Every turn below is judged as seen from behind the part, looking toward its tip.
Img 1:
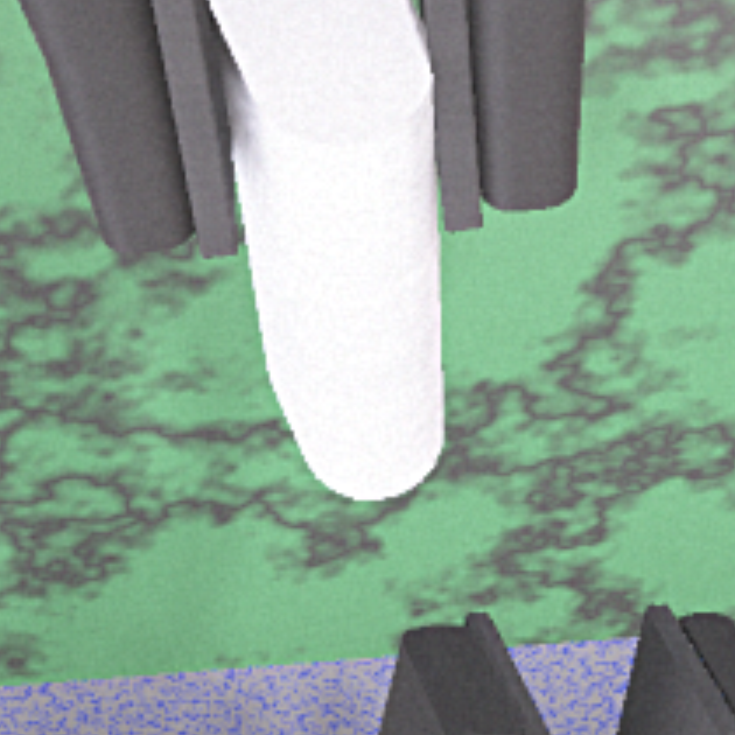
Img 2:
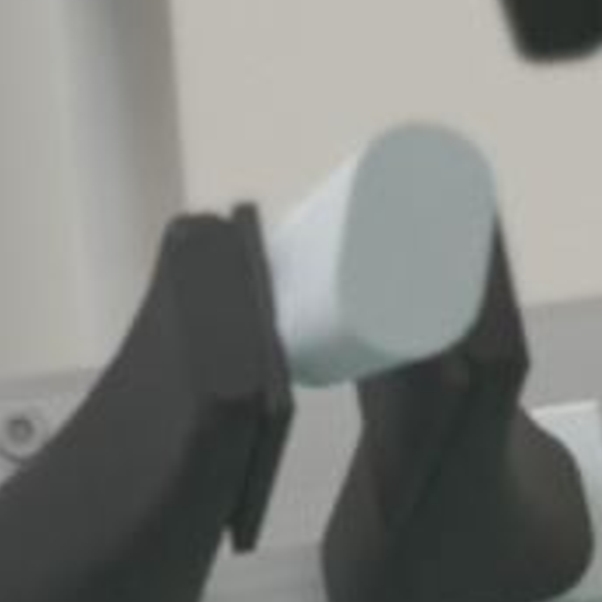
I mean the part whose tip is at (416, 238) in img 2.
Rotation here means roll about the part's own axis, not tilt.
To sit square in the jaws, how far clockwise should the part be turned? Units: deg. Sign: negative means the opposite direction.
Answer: 18
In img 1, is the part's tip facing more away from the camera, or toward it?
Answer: Away
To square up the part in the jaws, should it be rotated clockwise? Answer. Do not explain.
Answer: Yes
